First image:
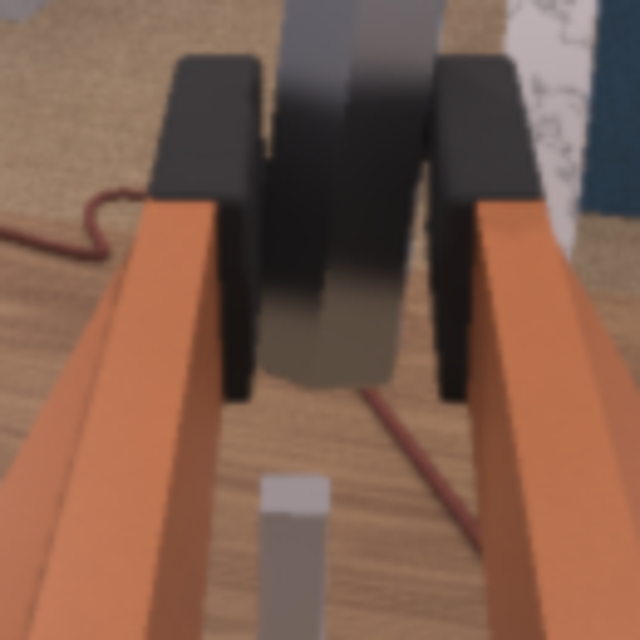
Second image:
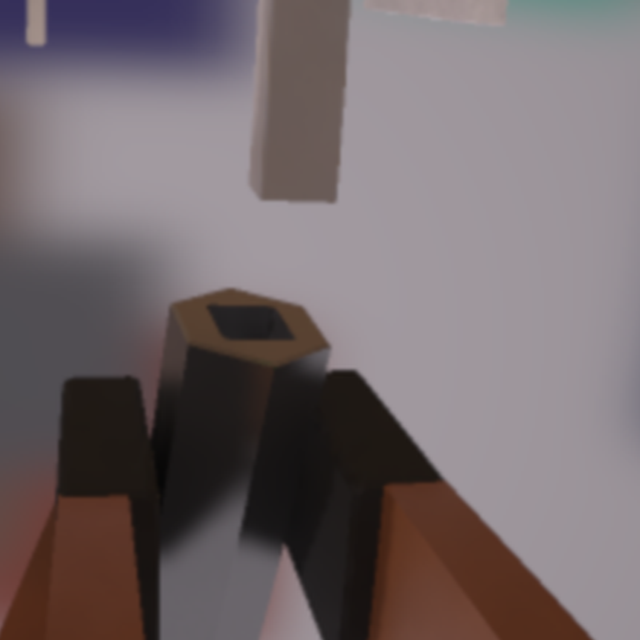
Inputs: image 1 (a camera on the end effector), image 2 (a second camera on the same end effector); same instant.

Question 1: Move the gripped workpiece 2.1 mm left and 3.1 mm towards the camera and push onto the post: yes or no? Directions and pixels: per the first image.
No. Tilt the gripped workpiece's tail end 4 degrees left and 7 degrees towards the camera, pivoting on its leading end. Turn it 8 degrees counterclockwise, as seen from its tail end. Then make that move, and push it straight on.
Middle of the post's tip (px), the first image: (295, 494)
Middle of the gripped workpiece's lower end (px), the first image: (323, 361)
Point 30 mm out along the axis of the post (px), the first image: (305, 197)
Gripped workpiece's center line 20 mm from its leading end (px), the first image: (348, 149)
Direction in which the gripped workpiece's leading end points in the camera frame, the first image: [-0.11, 0.97, 0.21]
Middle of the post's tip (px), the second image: (291, 193)
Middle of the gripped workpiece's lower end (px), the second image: (250, 322)
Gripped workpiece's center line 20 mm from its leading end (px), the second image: (215, 503)
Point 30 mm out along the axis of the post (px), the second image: (263, 512)
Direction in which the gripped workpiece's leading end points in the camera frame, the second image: [0.10, -0.88, -0.46]
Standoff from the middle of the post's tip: 12.4 mm
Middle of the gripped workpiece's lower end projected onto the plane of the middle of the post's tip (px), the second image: (259, 184)
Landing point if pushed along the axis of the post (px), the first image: (318, 476)
